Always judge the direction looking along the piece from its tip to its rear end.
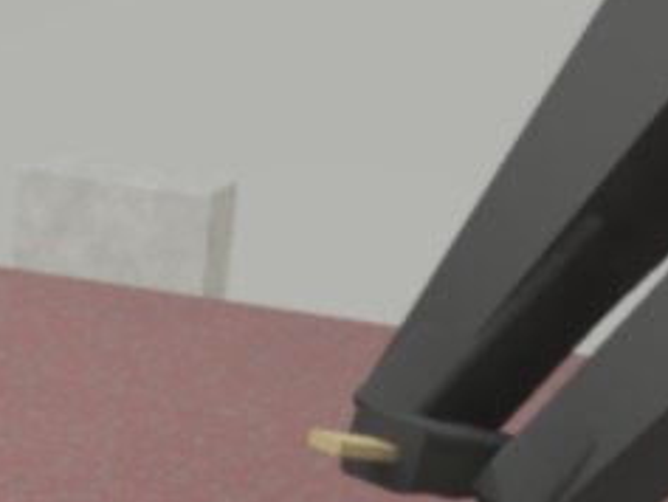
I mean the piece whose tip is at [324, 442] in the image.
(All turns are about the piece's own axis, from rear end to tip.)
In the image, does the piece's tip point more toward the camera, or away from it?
Toward
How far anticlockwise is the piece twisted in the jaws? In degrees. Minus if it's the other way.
15
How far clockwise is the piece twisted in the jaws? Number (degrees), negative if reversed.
-15
